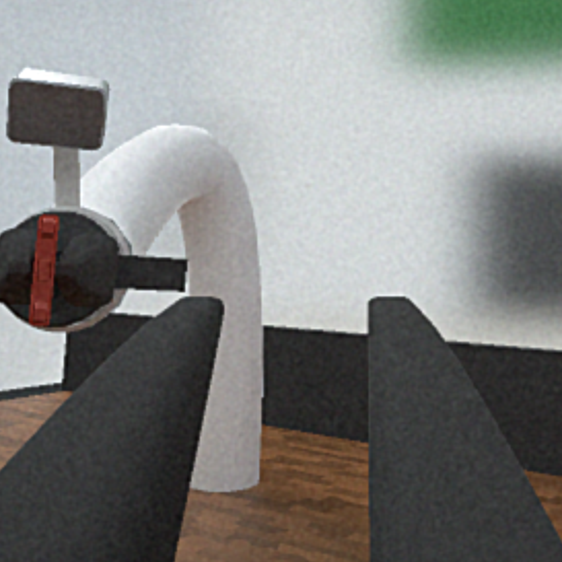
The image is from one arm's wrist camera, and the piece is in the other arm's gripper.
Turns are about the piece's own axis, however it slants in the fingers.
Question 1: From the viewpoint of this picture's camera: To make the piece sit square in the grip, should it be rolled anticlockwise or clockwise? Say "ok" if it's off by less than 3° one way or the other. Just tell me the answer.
ok
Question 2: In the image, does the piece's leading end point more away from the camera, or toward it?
toward
